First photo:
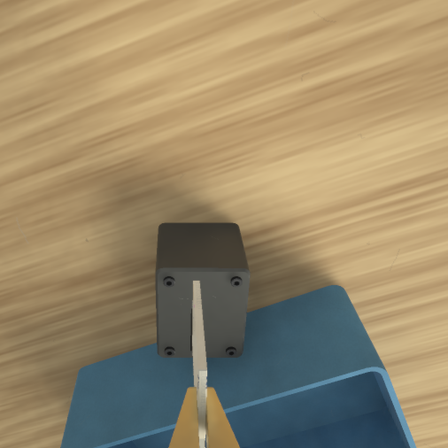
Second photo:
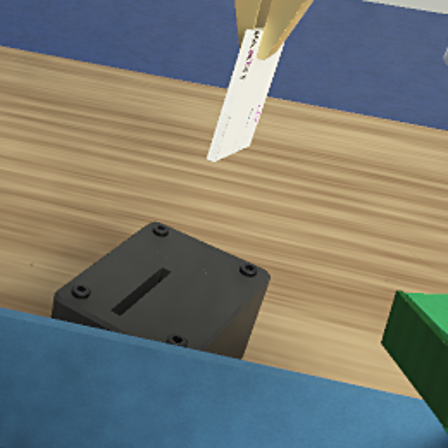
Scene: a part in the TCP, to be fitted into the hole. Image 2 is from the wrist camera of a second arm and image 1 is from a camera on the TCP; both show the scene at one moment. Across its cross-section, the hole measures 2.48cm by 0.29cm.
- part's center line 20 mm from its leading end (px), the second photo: (253, 77)
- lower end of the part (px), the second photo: (228, 152)

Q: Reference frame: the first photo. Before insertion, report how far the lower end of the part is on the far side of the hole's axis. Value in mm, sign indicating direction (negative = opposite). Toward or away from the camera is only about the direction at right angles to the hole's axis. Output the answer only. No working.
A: -38.2

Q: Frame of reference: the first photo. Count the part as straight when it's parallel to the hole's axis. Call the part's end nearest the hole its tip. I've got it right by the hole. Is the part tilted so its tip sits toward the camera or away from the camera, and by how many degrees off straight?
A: Tip away from the camera, 8°
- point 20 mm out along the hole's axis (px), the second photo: (157, 221)
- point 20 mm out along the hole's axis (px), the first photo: (196, 378)
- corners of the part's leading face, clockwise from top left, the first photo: (193, 280), (199, 280), (198, 343), (192, 343)
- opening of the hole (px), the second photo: (142, 290)
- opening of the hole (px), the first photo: (194, 330)
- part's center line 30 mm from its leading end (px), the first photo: (201, 402)
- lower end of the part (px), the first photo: (195, 312)
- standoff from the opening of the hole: 24.2 mm
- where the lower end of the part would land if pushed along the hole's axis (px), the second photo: (207, 230)
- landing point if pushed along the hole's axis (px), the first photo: (192, 258)

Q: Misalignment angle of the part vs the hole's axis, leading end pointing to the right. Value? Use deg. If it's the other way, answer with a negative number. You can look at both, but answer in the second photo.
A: -3

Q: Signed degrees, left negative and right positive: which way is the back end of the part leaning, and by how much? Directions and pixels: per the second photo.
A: +3°

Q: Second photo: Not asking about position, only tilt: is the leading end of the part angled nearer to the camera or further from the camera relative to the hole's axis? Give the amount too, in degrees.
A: nearer, 8 degrees

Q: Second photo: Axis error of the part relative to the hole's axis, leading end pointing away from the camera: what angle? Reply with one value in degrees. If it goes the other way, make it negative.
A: -8
